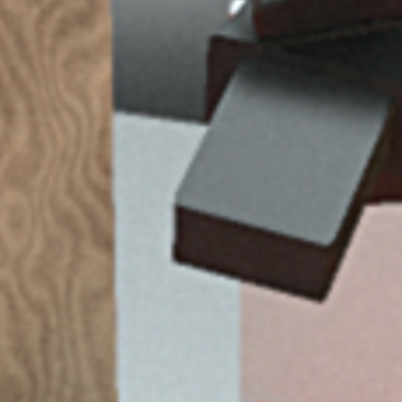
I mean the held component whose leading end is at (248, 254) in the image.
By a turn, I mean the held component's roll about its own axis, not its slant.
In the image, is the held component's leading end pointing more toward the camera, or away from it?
toward
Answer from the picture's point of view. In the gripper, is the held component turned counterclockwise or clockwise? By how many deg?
15 degrees clockwise
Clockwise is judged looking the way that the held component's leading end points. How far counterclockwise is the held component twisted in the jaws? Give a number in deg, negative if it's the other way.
15
